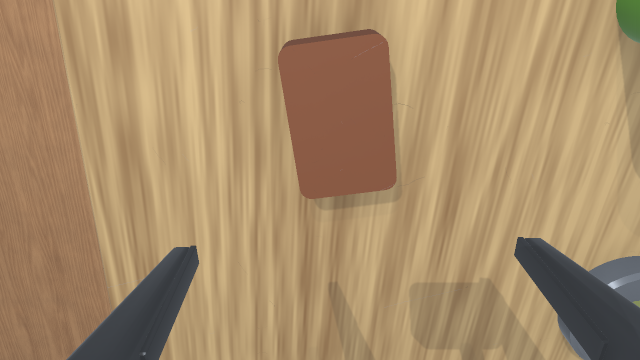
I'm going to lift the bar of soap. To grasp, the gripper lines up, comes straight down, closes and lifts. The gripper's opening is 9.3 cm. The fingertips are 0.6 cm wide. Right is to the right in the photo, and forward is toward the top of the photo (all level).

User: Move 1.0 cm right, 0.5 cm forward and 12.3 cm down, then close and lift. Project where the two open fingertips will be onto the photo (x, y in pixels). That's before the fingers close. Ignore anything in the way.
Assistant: (271, 118) and (438, 113)

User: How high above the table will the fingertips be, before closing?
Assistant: 1.5 cm

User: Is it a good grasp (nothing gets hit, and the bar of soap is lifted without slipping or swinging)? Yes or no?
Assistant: Yes
